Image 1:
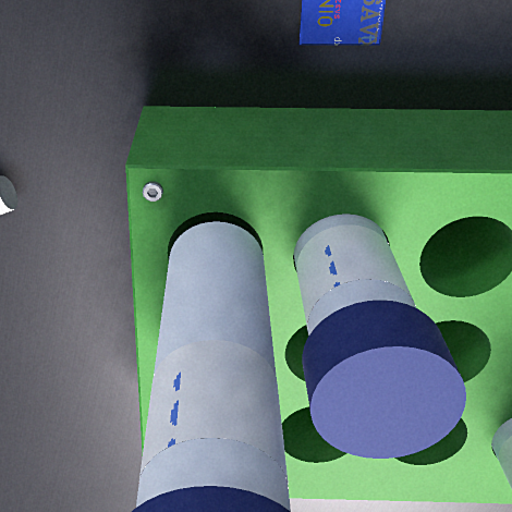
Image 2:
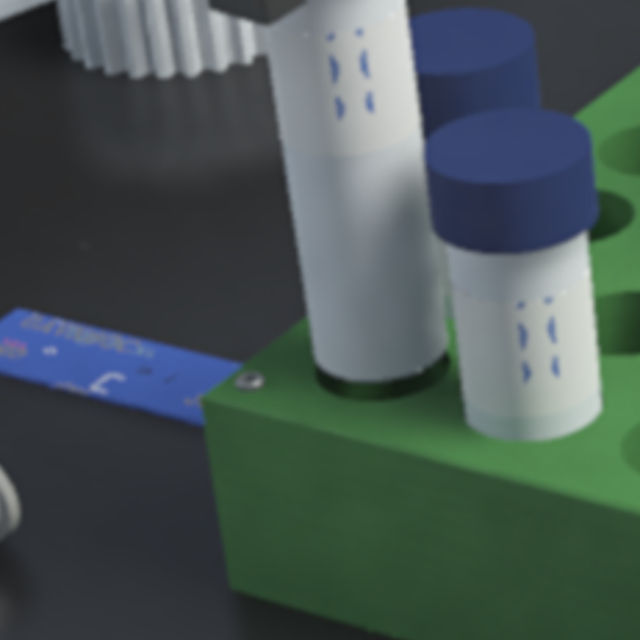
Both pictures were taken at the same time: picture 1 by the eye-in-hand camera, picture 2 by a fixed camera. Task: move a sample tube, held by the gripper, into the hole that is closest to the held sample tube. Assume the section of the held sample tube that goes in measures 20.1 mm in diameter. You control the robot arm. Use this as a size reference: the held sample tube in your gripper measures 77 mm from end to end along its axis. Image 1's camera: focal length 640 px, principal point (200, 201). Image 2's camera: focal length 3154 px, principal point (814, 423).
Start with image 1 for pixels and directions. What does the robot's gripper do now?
It's lined up and straight, so slide it straight in.
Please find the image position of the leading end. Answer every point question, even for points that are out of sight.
(216, 260)
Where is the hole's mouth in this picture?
(215, 253)
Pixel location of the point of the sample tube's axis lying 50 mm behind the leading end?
(213, 448)
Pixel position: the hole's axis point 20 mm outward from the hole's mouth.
(214, 311)
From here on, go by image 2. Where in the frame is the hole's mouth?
(382, 367)
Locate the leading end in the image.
(382, 352)
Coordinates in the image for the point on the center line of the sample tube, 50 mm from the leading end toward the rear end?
(339, 51)
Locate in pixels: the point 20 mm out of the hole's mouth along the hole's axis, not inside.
(368, 251)
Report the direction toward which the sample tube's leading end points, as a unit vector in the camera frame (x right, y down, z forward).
[0.05, 0.86, 0.51]
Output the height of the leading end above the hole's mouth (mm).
2.5 mm
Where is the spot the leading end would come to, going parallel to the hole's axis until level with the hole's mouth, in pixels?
(384, 366)
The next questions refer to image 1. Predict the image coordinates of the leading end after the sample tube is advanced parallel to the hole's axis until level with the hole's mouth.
(216, 254)
